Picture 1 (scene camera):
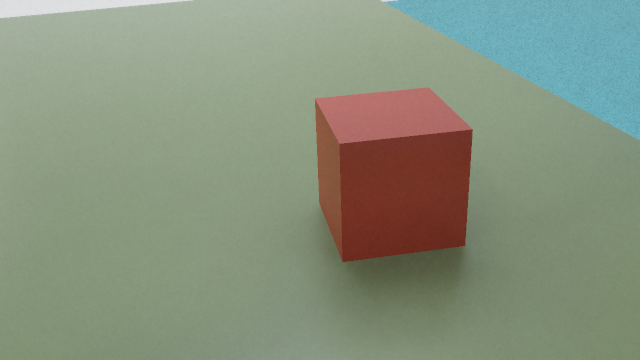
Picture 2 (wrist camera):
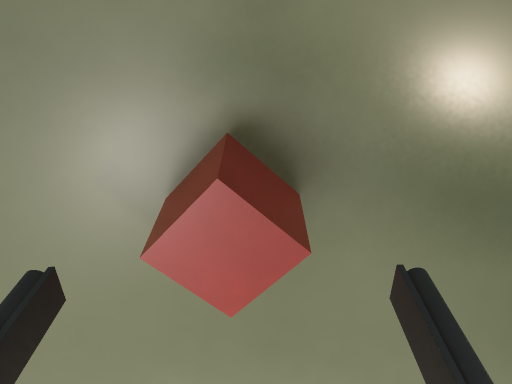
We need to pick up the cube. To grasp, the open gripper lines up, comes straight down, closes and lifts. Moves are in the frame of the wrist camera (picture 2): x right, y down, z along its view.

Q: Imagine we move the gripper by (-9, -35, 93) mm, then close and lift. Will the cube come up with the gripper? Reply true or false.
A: false

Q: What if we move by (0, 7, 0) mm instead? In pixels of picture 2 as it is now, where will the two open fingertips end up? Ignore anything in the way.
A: (61, 308) and (392, 306)

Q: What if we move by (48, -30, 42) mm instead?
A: (234, 183) and (474, 181)

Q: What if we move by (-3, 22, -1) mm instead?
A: (47, 361) and (382, 360)

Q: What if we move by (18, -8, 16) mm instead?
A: (138, 247) and (427, 245)

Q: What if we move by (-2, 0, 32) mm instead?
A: (99, 262) and (355, 261)

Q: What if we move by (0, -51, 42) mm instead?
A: (115, 130) and (354, 128)
